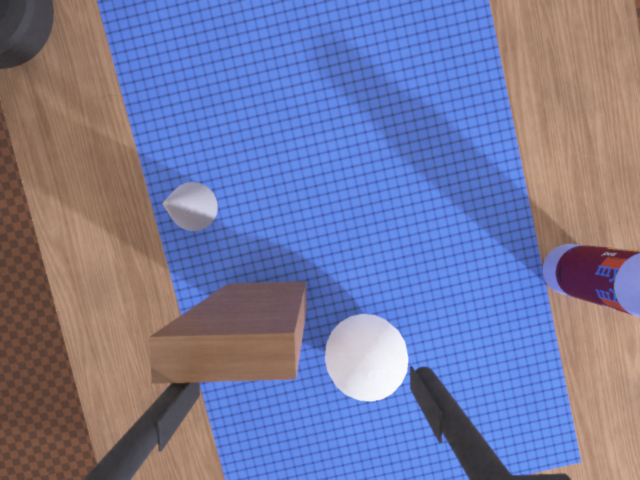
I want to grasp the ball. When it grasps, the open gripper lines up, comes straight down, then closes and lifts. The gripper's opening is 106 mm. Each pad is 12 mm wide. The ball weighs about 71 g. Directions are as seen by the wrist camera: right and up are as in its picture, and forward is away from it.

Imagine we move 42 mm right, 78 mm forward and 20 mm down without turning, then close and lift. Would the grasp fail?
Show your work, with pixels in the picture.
Open fingertips: (294, 364) and (437, 360)
Their height above the table: 34 mm
Way in: clear.
The fingers overlap it by 27 mm from their tips.
Width at the pads: 60 mm
Once gripped, the pads press on it about 10° from head-on.
Weight: about 71 g
Center of mass: (365, 355), 4 mm horizontally from the middle of where it's gripped
The pads can hold that.
Answer: No

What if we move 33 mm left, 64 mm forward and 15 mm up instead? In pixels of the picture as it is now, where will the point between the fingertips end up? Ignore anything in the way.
(262, 319)

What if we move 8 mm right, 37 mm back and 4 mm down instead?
(319, 431)

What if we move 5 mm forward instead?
(305, 376)

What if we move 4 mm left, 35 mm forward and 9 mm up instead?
(300, 341)

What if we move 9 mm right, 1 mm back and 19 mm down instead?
(322, 420)

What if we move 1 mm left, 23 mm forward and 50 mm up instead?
(305, 275)
